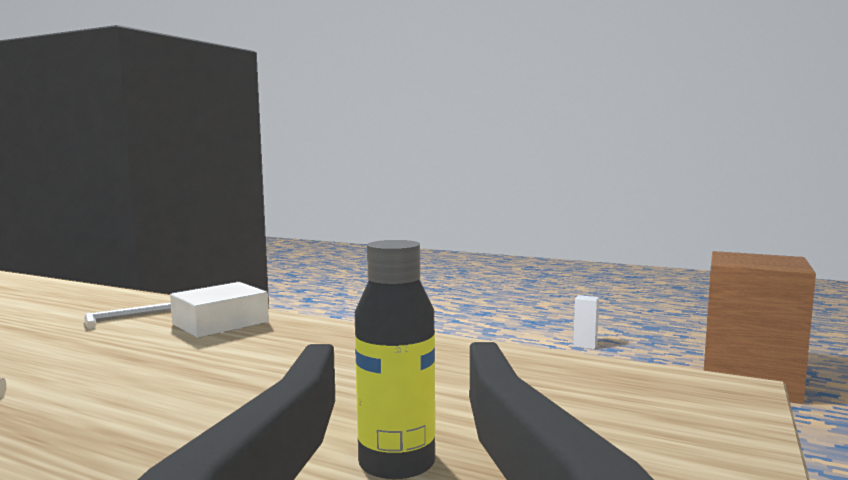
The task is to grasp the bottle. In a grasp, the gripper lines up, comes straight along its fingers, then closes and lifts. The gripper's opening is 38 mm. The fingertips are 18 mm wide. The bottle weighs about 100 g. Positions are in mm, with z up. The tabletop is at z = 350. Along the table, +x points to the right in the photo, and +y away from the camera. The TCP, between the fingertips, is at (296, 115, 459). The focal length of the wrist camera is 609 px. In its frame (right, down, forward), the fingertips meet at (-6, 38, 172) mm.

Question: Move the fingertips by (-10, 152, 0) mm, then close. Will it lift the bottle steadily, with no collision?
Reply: Yes.

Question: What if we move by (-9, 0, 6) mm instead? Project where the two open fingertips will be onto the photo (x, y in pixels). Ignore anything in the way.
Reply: (300, 354) and (436, 352)

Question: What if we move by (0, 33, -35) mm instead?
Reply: (351, 434) and (461, 432)
